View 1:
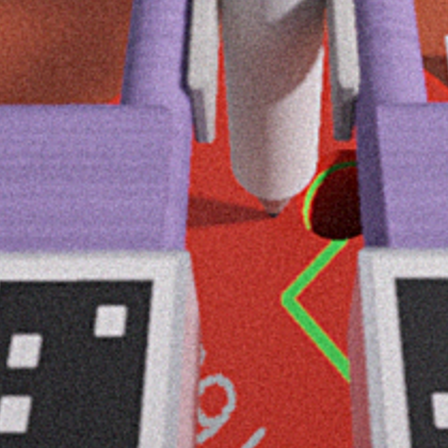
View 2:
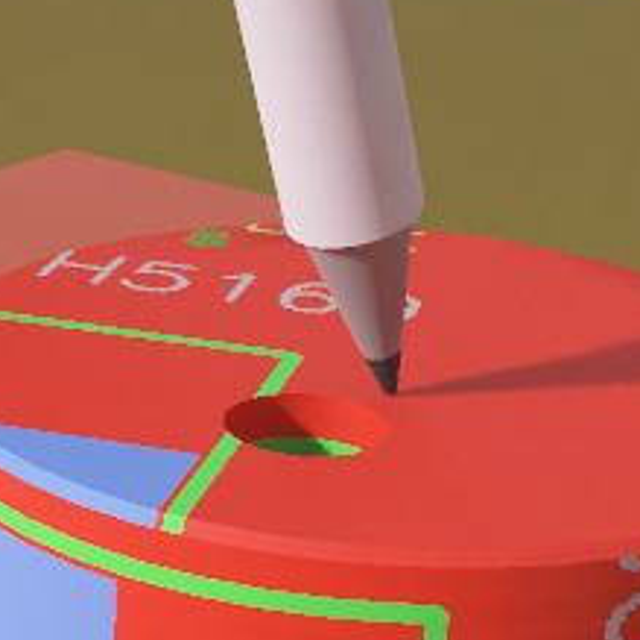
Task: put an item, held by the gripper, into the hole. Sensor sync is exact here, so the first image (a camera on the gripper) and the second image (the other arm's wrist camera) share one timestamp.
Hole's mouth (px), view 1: (341, 193)
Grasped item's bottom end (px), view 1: (273, 214)
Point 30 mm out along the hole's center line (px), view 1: (285, 94)
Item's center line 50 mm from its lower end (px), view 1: (273, 30)
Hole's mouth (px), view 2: (306, 423)
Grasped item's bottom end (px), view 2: (390, 392)
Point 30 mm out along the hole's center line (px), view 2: (326, 84)
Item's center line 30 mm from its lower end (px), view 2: (329, 88)
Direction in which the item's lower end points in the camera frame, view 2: [0.20, 0.77, 0.60]
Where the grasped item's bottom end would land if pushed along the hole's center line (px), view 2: (390, 395)
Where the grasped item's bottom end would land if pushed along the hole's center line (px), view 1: (274, 215)

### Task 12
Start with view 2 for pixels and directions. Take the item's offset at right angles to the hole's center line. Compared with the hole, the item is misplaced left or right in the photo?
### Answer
Right

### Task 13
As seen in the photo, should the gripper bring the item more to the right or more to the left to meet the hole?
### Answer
It should bring it more to the left.

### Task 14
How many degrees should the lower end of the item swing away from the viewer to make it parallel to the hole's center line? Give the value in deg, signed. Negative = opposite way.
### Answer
-11

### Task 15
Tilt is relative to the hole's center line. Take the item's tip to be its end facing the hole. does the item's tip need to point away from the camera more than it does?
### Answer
no

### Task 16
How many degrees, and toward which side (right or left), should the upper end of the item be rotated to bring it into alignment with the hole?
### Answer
14° to the right

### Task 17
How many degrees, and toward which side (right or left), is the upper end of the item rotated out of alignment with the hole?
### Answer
14° to the left

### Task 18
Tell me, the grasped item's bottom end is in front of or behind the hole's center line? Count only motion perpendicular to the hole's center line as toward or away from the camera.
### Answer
Behind

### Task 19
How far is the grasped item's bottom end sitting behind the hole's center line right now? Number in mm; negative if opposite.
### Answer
8.5

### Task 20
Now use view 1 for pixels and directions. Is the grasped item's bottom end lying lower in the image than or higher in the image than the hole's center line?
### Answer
Lower

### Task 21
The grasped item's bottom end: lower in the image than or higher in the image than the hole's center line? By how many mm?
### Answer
Lower, 2.0 mm
